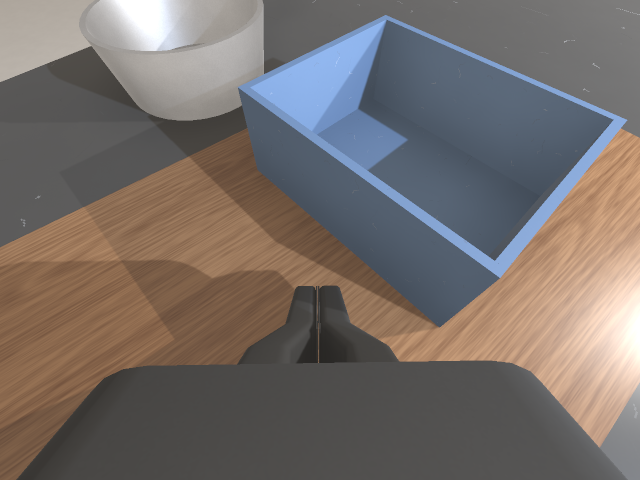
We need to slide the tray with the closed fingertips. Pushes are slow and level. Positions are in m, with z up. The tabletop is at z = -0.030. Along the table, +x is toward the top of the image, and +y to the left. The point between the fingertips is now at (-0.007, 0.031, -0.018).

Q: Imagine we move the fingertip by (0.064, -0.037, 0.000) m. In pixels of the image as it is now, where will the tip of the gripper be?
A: (389, 190)

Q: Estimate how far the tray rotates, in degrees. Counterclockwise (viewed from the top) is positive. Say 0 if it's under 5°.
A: 0
